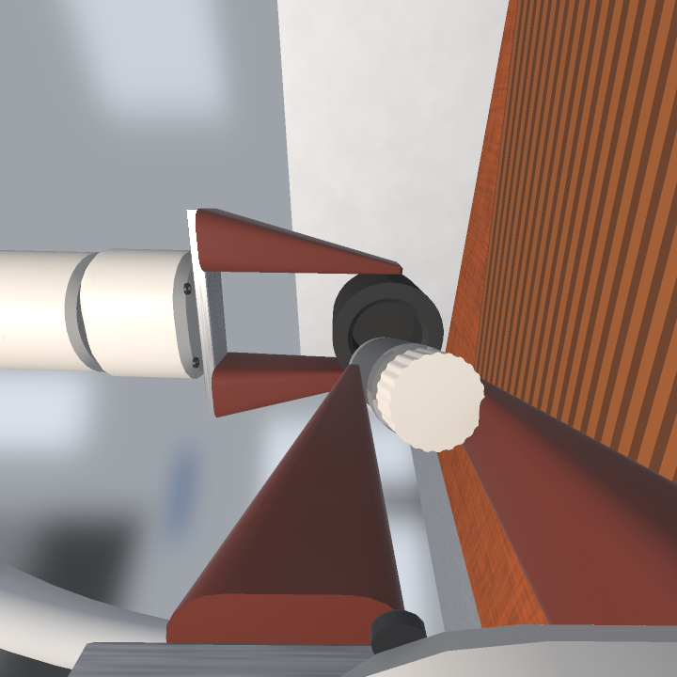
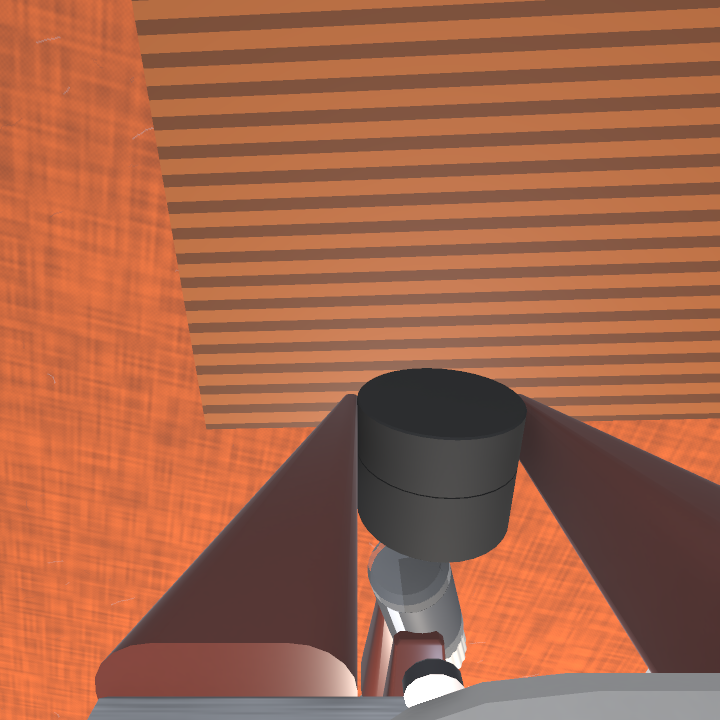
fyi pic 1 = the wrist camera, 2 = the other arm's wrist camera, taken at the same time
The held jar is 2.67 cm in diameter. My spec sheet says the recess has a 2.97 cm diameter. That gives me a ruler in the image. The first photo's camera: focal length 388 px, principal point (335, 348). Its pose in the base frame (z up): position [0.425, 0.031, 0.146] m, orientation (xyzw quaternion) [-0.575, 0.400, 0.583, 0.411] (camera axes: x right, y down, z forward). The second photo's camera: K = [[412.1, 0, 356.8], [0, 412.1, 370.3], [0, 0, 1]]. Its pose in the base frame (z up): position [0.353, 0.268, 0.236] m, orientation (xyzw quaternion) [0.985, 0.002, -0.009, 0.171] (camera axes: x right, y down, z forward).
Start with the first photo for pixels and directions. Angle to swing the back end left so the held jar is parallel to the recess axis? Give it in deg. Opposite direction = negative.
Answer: 13
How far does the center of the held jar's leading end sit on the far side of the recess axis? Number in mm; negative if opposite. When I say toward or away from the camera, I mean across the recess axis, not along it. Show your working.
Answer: The first photo: leading end at (381, 371), recess at (387, 338)
The second photo: leading end at (406, 560), recess at (430, 504)
Let g be the gap along the axis, d the offset away from the first photo's camera, and s the offset to the right in the first photo
s ≈ -6.9 mm
In the first photo it looks 10.9 mm out along the axis: 0.34 g + 0.94 d + 0.06 s = 10.9
In the second photo it looks 18.2 mm out along the axis: 0.78 g - 0.09 d - 0.61 s = 18.2
Solving: g = 18.6 mm, d = 5.3 mm
Answer: 5.3
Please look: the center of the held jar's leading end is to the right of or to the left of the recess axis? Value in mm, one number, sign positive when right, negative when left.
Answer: -6.9
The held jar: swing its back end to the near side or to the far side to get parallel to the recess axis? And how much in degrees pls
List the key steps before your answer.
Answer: Leading end at (381, 371)
50 mm back along its center line: (435, 401)
If it were straight, that would be at (402, 448)
The difference has a component of 30.7 px to the near side
At about 3.37 px/mm, that's 30.7 / 3.37 = 9.1 mm
Its back end leans asin(9.1 / 50) = 10° that way, so its leading end points to the far side
Answer: Far side, 10 degrees
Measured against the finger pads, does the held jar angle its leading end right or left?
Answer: Left
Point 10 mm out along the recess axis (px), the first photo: (391, 346)
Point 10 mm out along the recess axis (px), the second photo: (428, 529)
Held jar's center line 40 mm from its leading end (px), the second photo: (427, 626)
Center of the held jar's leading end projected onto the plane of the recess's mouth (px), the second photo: (408, 514)
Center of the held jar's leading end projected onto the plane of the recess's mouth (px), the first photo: (376, 354)
